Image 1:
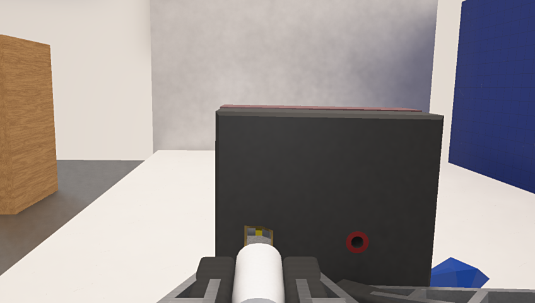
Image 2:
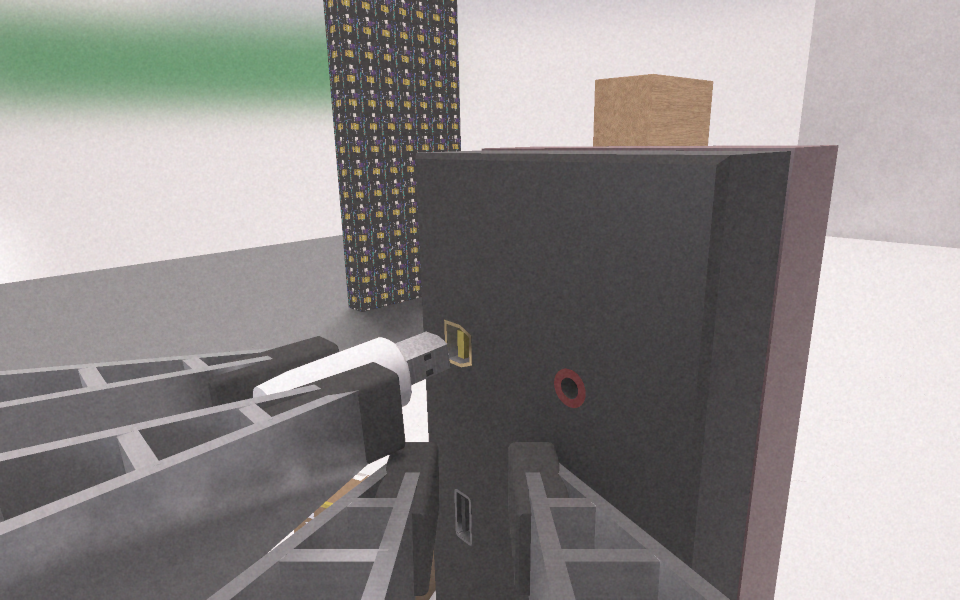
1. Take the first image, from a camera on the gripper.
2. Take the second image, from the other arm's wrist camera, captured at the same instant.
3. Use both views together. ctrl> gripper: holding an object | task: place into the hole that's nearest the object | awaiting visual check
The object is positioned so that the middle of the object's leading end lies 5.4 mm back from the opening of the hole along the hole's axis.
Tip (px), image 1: (259, 247)
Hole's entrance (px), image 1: (258, 240)
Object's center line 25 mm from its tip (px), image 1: (258, 291)
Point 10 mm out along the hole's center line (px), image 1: (258, 252)
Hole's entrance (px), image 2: (458, 345)
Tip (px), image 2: (439, 351)
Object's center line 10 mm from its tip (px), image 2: (401, 367)
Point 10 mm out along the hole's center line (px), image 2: (421, 356)
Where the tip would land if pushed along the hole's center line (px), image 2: (458, 345)
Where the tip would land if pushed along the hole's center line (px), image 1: (259, 240)
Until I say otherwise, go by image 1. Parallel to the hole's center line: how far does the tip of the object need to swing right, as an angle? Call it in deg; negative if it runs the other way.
0
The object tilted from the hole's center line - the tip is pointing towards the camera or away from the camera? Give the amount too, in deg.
Towards, 5°
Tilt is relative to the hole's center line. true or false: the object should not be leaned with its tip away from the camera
false
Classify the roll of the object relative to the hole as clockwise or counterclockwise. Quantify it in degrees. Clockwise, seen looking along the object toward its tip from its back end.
Counterclockwise, 1°
